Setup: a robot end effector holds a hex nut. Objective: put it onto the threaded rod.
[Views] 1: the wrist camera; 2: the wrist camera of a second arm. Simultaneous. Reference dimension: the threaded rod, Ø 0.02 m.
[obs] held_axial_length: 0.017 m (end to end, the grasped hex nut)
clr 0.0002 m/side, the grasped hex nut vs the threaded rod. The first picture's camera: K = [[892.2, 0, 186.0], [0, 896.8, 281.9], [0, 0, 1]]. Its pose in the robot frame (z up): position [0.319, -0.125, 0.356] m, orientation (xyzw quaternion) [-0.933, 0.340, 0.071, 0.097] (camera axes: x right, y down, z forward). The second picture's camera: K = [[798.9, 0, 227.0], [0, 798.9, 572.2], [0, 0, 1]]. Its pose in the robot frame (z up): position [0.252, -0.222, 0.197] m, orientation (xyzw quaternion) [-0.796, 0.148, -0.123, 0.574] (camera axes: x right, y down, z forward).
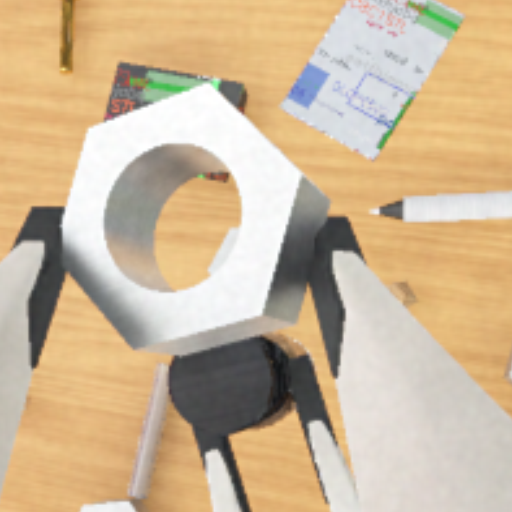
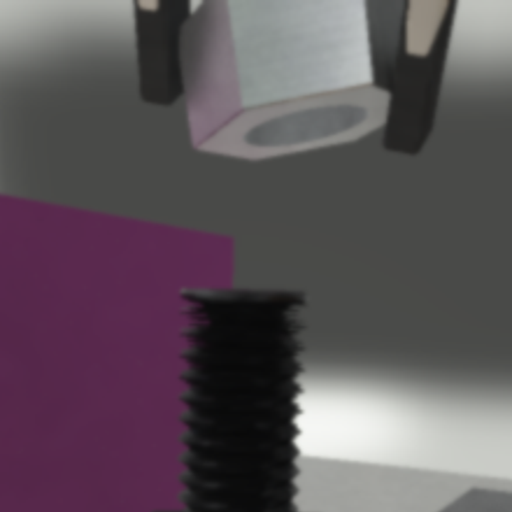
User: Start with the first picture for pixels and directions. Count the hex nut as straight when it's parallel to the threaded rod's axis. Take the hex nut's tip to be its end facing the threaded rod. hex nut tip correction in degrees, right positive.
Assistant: -12
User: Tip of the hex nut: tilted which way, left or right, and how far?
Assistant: 12° to the right
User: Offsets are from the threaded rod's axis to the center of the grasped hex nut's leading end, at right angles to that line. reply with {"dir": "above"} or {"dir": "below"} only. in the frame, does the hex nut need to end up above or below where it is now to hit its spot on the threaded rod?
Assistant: {"dir": "below"}
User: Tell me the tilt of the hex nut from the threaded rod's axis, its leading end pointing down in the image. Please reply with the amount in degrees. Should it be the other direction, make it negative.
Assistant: 2
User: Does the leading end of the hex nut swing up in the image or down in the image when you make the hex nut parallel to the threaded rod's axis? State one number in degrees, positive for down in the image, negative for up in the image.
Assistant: -2
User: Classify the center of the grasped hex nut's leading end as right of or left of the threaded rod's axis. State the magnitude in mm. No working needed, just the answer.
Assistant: 3 mm right
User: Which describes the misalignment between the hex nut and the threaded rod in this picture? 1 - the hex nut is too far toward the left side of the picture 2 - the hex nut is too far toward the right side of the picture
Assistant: 2
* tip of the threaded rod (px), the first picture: (220, 380)
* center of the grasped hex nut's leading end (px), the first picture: (215, 237)
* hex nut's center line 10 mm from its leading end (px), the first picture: (190, 226)
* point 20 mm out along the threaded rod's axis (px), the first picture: (200, 382)
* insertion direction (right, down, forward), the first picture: [0.19, 0.09, 0.98]
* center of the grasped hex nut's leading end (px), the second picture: (305, 127)
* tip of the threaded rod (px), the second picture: (244, 290)
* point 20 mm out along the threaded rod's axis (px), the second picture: (248, 139)
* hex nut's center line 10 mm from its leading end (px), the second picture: (297, 58)
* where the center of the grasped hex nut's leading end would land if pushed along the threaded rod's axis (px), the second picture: (297, 289)
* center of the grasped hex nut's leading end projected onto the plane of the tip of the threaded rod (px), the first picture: (237, 257)
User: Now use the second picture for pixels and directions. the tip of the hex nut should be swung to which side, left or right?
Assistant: left
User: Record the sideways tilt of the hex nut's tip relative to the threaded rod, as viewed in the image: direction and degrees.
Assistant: Right, 11°
